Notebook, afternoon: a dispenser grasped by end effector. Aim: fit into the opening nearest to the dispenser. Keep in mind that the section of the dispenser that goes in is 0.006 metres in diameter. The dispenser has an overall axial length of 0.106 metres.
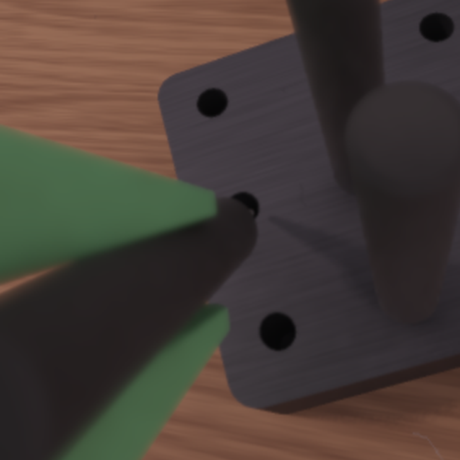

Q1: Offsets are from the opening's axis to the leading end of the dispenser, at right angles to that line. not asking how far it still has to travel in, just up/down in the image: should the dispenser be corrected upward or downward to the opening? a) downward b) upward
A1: b
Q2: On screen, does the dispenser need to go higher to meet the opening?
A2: Yes
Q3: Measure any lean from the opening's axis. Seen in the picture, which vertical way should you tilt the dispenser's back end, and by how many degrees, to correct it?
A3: Up, 21°
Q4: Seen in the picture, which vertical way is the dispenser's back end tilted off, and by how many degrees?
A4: Down, 21°
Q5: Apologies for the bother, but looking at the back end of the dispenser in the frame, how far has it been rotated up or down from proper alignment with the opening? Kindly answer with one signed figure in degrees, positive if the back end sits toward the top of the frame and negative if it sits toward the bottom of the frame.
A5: -21°
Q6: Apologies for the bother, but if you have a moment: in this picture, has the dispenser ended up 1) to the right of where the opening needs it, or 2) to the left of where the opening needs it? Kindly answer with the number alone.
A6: 1
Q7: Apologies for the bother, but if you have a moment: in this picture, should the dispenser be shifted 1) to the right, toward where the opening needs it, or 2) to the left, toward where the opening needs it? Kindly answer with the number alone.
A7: 2
